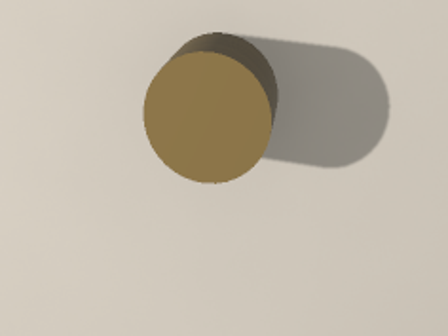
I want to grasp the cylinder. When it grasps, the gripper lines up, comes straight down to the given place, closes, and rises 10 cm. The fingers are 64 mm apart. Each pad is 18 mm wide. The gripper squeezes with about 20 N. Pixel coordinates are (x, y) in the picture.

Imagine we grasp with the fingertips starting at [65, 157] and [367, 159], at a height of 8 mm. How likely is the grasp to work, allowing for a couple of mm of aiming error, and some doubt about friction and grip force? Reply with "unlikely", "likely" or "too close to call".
too close to call
